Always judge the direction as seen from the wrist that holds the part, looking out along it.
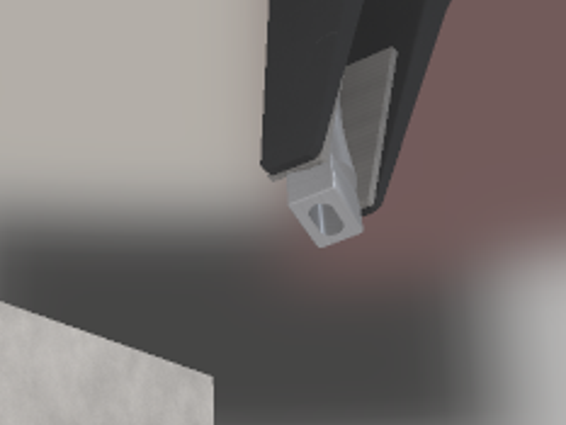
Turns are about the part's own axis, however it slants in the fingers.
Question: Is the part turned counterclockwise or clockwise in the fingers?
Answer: counterclockwise
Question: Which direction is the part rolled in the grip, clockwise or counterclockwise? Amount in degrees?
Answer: 12° counterclockwise
